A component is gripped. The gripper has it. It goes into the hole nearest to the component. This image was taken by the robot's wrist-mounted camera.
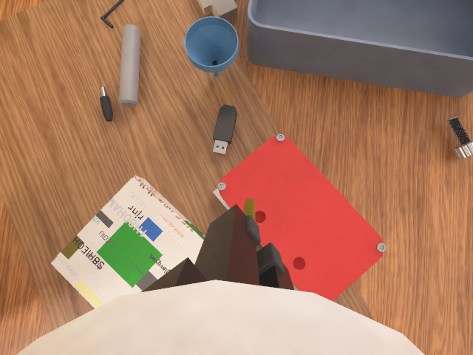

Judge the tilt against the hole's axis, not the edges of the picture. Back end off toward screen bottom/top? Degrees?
Toward screen bottom, 20°
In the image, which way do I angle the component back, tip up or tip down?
Tip down
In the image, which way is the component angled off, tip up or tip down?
Tip up
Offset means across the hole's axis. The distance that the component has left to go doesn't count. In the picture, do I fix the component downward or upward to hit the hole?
Fix it downward in the picture.
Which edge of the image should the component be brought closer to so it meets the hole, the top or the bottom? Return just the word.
bottom
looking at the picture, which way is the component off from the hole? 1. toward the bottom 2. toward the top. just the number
2
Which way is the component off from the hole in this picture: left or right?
left
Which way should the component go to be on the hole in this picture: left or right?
right
